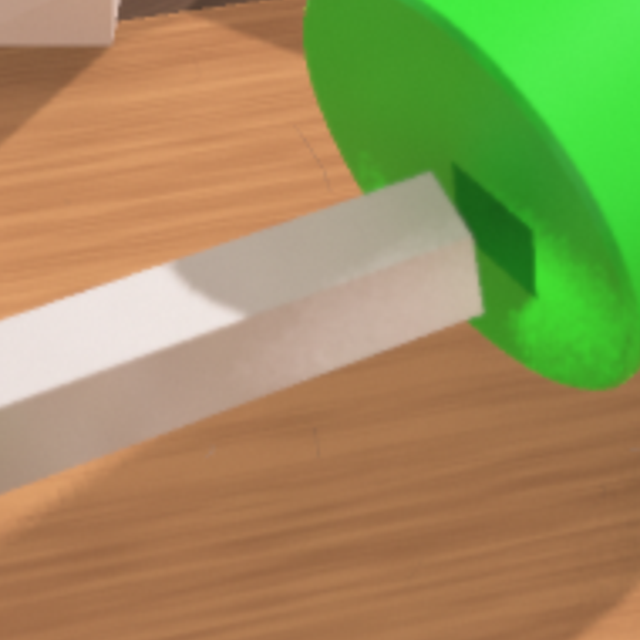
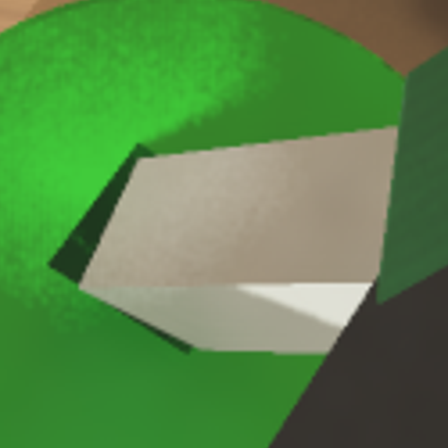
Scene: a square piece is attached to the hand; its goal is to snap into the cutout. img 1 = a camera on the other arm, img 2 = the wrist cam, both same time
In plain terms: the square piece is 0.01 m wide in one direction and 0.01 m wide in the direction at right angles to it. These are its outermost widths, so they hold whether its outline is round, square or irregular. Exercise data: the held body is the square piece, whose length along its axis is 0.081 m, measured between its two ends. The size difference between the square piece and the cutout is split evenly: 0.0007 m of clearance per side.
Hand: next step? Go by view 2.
Tilt the square piece's tail end 16° left and 10° up in the image, pivoting on its tip. Turn it 11° clockwise, as seen from its tail end. Shift the square piece 2 mm up in the image. Then slide it straight in.

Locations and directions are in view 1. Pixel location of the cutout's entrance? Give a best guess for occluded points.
(494, 231)

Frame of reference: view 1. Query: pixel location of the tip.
(457, 242)

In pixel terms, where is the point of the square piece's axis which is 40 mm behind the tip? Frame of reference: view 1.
(32, 396)

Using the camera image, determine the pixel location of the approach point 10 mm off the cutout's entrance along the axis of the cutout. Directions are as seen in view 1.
(414, 291)

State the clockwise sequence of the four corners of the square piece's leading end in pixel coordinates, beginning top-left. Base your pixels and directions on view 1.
(430, 171), (471, 236), (483, 313), (443, 248)

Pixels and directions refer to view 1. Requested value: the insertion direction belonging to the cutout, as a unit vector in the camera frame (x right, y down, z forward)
[0.71, -0.57, 0.41]

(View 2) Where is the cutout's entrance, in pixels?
(162, 247)

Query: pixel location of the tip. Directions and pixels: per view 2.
(170, 255)

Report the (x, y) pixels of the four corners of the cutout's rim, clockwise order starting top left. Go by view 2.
(138, 141), (271, 231), (187, 355), (46, 265)

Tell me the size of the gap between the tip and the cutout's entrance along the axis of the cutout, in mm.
4 mm

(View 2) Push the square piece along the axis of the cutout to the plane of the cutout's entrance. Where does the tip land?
(158, 269)

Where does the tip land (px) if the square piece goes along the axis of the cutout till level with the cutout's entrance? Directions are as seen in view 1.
(489, 218)

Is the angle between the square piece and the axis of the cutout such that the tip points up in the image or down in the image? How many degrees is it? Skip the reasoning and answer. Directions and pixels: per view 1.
down, 17°

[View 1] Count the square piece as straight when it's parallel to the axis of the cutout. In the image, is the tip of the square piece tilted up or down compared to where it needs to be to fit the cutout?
down
